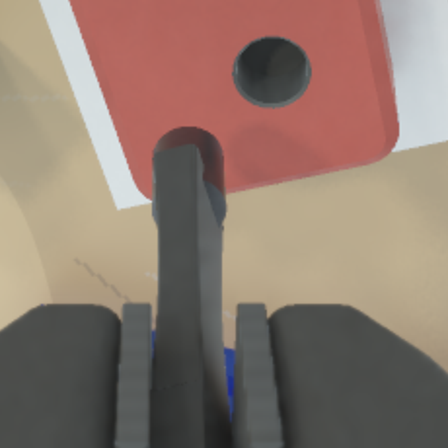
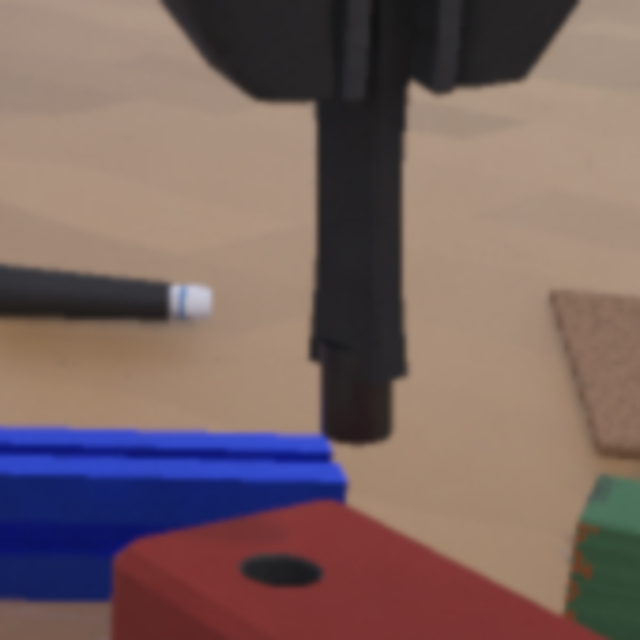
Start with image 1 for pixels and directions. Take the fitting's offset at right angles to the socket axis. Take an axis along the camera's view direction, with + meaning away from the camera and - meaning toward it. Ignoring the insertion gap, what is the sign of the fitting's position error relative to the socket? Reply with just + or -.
+
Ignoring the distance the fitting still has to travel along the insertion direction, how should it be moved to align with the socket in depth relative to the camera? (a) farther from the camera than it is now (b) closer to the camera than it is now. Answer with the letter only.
b
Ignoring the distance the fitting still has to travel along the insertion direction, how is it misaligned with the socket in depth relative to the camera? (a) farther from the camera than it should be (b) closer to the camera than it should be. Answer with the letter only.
a
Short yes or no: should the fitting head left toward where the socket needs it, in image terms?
No
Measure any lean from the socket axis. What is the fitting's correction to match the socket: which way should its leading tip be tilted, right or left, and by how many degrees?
Right, 5 degrees
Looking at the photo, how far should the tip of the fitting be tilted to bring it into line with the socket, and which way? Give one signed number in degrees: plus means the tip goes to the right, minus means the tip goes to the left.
5°
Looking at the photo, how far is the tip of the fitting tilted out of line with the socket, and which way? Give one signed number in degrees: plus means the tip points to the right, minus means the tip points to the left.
-5°
